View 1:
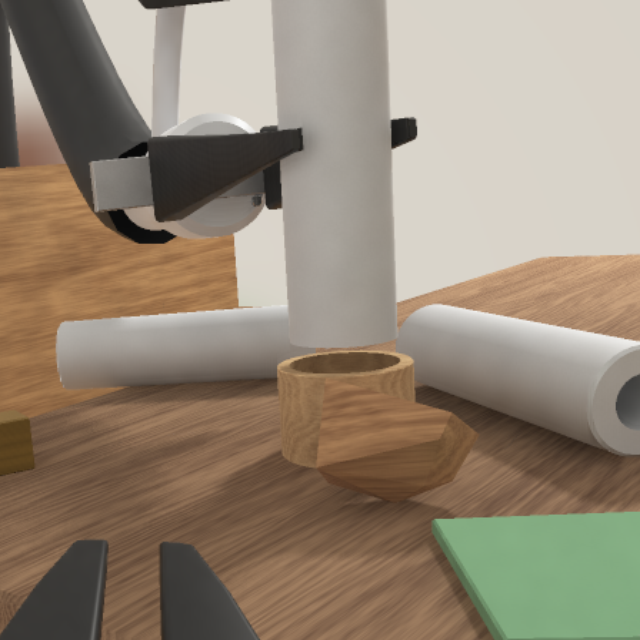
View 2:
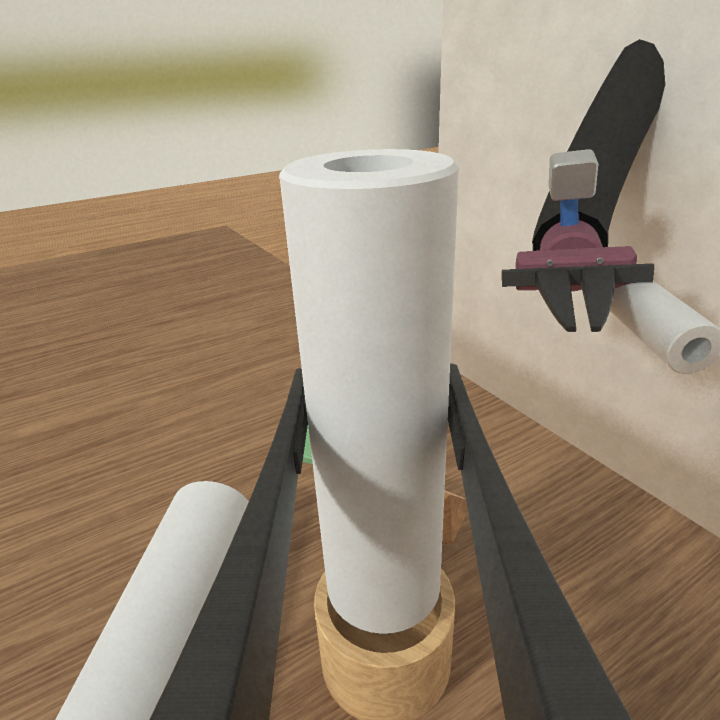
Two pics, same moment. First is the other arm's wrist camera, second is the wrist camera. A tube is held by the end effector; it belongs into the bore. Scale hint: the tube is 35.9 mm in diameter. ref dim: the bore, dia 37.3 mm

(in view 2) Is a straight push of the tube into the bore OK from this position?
Yes. It's lined up and straight, so push it straight in.
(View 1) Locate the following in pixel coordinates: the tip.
[342, 338]
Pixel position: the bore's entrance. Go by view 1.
[343, 362]
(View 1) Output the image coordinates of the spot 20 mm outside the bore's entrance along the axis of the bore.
[341, 305]
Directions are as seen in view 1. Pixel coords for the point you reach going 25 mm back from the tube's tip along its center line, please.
[339, 266]
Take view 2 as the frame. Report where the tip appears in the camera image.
[383, 579]
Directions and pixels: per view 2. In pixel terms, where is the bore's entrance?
[384, 597]
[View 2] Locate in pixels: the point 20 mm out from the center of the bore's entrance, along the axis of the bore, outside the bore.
[382, 554]
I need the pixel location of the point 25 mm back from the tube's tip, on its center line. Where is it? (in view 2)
[381, 523]
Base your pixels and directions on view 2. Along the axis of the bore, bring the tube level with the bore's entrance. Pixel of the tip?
[383, 597]
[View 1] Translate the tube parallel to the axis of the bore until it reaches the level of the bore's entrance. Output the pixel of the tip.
[344, 362]
